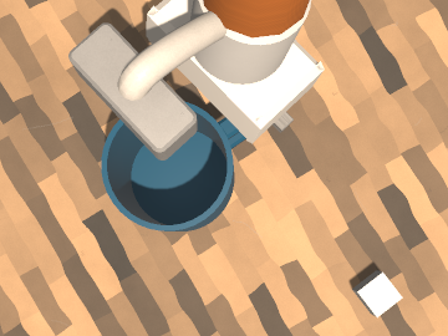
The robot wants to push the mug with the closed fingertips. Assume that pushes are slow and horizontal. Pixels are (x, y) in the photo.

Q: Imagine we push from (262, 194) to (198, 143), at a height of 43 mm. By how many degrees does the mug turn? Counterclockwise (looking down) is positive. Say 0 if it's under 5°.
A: 38

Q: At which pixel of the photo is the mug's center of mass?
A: (183, 168)

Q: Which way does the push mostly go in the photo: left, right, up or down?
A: left
